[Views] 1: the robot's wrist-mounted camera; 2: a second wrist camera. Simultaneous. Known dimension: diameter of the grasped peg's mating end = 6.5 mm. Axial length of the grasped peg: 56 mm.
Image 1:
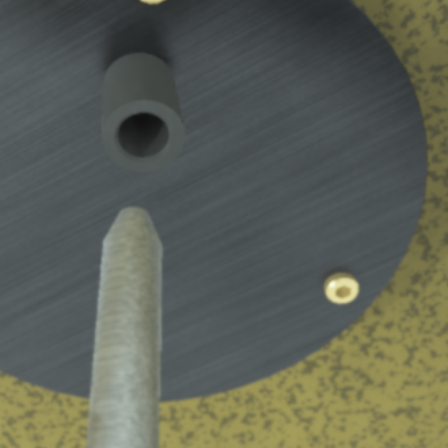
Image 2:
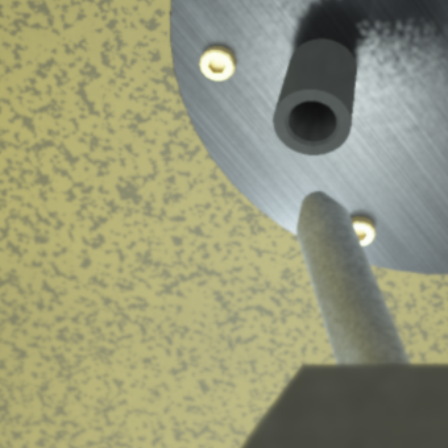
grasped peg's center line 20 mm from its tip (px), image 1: (124, 400)
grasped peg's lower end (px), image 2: (315, 202)
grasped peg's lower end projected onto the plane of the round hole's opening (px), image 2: (326, 133)

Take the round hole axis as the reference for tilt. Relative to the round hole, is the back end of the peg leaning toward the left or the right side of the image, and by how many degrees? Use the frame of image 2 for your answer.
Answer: Toward the right side, 21 degrees

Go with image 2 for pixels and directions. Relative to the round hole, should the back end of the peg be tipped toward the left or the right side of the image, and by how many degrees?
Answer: Toward the left side, 21 degrees
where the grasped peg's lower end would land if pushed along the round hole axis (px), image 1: (130, 149)

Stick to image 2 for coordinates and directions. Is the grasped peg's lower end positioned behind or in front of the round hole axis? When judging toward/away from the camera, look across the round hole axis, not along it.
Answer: behind
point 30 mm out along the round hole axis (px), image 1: (158, 304)
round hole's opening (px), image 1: (143, 137)
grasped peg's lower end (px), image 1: (134, 215)
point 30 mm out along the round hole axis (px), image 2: (277, 296)
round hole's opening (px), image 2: (312, 123)
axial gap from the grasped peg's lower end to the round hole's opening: 14.3 mm
